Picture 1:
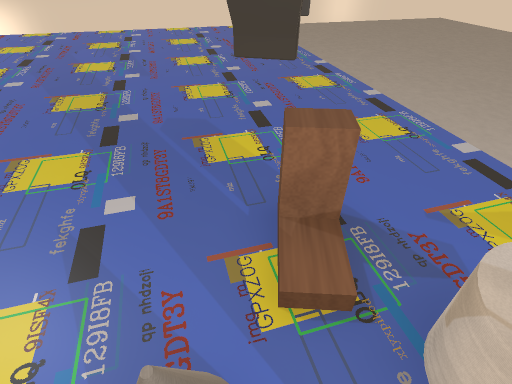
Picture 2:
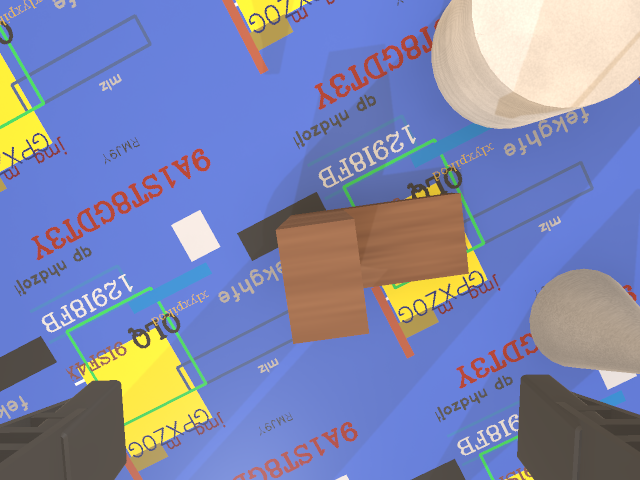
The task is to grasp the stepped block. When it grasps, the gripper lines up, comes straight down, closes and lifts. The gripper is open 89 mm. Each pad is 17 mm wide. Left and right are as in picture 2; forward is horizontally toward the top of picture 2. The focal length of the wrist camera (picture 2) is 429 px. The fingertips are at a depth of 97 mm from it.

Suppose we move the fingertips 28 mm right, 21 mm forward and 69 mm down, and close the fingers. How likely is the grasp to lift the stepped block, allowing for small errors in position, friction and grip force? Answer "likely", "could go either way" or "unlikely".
likely
